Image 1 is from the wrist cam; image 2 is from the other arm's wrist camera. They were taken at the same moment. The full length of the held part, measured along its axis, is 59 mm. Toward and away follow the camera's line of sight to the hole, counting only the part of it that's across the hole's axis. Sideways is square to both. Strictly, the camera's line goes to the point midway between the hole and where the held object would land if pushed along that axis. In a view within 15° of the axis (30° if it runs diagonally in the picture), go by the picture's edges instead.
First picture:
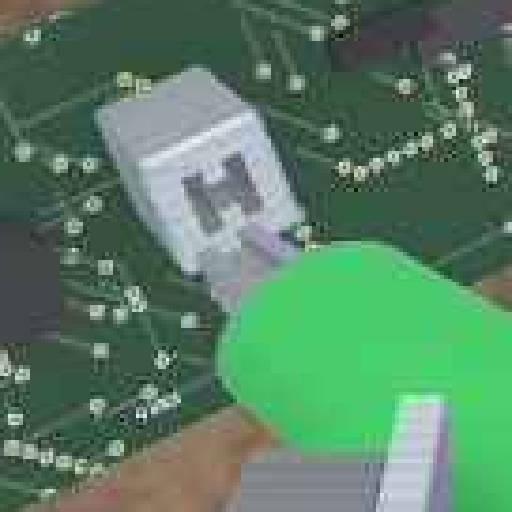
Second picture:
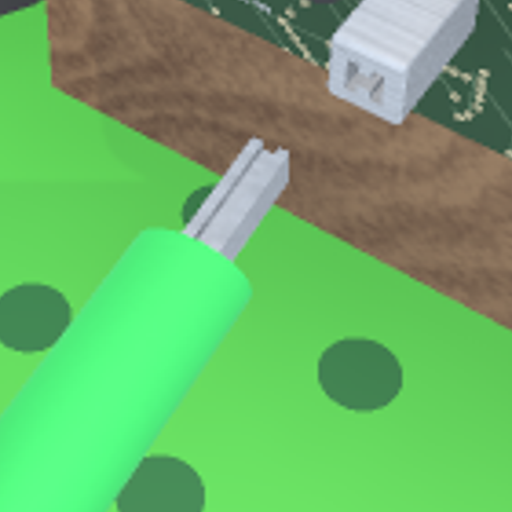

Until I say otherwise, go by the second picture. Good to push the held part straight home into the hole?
No. Tilt the held part's back end 3° to the left and 3° further from the camera, pivoting on its tip. Twist it 2° clockwise, as seen from its back end. Move the held part 2 mm to the right and 1 mm nearer to the camera. Then push it straight in.
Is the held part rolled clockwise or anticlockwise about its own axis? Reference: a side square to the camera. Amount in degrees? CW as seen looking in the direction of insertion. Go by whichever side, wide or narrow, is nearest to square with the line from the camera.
Hard to tell from this view: probably between 14° anticlockwise and 49° anticlockwise. I'd look again from closer, or from another side.
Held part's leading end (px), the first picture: (237, 266)
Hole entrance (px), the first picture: (223, 194)
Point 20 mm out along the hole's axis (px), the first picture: (314, 290)
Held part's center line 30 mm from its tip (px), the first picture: (450, 416)
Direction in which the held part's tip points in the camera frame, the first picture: [-0.45, -0.12, 0.89]
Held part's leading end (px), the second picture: (271, 158)
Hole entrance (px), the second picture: (364, 82)
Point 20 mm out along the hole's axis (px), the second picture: (242, 231)
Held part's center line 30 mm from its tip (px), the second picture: (83, 420)
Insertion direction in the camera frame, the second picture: [0.59, -0.56, 0.59]
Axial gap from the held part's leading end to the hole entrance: 12 mm
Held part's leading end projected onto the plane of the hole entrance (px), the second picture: (343, 72)
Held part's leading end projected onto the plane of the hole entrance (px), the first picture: (188, 209)
